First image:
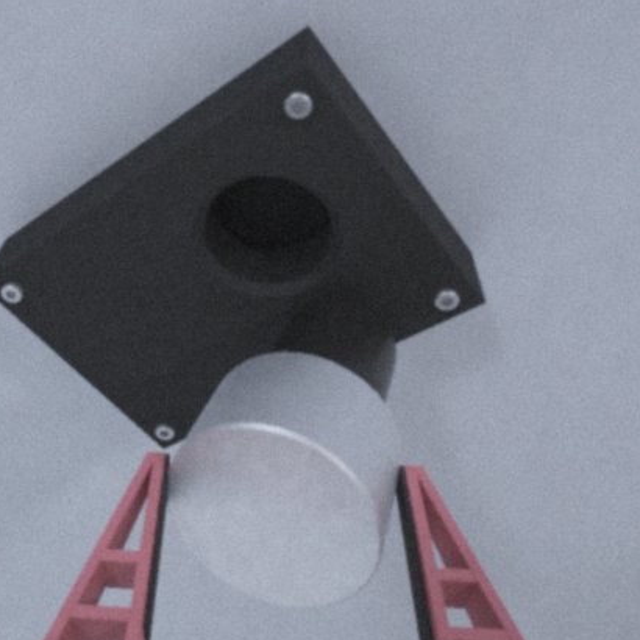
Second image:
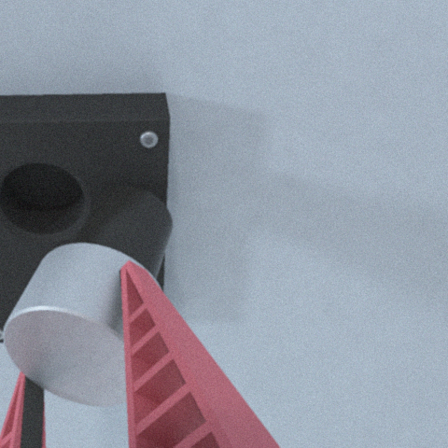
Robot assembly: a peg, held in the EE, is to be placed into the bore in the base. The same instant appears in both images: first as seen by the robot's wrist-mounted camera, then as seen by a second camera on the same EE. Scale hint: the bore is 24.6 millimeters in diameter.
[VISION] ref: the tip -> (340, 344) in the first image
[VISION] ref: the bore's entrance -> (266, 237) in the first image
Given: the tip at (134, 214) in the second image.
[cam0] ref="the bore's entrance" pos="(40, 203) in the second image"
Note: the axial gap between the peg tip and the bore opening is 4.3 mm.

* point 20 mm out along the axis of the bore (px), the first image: (259, 305)
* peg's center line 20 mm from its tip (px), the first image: (317, 401)
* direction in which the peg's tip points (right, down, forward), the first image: [0.35, -0.36, 0.86]
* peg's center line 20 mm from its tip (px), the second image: (113, 264)
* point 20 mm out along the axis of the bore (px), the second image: (31, 248)
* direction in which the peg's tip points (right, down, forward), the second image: [0.29, -0.58, 0.76]
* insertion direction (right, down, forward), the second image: [0.00, -0.54, 0.84]
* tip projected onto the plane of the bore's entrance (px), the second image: (134, 205)
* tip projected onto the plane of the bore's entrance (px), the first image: (340, 330)

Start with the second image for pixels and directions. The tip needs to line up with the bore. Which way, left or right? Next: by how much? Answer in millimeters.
left, 26.4 mm

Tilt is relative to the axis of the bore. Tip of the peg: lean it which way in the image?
Left

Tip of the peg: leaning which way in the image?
Right

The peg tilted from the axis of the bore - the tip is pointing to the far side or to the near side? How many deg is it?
near side, 6 degrees

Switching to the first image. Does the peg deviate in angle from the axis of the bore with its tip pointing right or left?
right

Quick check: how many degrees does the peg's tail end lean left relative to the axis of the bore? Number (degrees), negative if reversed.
+13

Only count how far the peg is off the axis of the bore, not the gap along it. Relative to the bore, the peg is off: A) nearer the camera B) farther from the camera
B

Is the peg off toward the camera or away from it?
away
